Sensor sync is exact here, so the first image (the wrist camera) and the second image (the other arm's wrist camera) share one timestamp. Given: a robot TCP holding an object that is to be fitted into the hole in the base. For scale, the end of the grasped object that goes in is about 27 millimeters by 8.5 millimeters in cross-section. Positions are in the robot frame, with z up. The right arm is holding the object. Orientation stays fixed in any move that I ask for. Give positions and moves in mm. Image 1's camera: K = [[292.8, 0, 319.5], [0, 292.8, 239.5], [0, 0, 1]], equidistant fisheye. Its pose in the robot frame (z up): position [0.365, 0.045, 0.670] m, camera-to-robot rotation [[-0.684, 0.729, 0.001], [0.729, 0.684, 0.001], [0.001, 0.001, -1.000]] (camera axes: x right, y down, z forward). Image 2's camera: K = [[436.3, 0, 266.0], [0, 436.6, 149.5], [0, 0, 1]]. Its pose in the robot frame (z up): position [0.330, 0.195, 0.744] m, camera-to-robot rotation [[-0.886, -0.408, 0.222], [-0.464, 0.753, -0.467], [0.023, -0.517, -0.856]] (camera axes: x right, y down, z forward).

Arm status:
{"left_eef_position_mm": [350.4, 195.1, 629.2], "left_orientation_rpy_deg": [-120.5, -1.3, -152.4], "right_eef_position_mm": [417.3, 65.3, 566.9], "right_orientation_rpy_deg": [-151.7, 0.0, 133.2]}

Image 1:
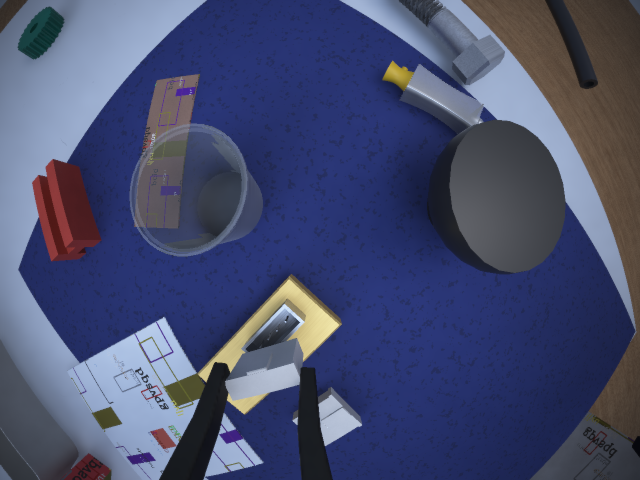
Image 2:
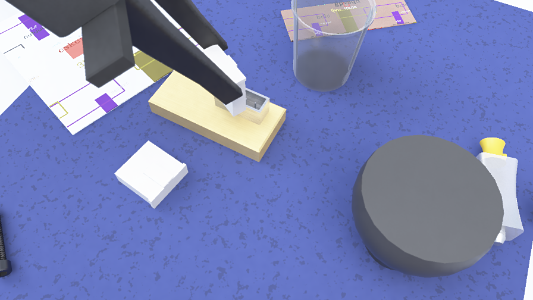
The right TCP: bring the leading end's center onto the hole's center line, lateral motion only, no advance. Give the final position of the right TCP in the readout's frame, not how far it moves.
[411.1, 59.4, 566.9]
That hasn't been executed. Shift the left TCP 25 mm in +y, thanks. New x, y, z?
[350.4, 220.1, 629.2]
